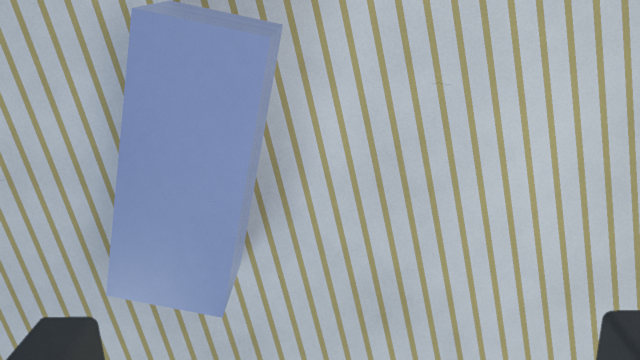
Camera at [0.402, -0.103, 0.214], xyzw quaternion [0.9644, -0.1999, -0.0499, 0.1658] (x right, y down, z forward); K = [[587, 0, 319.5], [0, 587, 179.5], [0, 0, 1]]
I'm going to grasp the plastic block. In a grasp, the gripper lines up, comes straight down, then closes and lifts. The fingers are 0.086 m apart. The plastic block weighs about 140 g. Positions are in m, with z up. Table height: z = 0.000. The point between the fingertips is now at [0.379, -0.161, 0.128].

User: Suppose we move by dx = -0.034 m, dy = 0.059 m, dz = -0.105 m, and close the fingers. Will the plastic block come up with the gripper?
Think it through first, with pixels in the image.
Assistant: Open fingertips: [43, 43] and [307, 35]
Their height above the table: 0.023 m
Way in: clear.
The fingers overlap it by 0.018 m from their tips.
Width at the pads: 0.042 m
Once gripped, the pads press on it head-on.
Weight: about 140 g
Center of mass: [196, 157], 0.043 m horizontally from the middle of where it's gripped
The pads can hold that.
Answer: Yes.

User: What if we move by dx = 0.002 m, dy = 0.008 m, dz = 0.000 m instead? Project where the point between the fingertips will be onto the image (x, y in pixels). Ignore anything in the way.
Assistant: [337, 304]

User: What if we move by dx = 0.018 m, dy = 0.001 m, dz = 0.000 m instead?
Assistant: [443, 307]

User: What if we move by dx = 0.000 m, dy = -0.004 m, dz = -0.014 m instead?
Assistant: [354, 320]
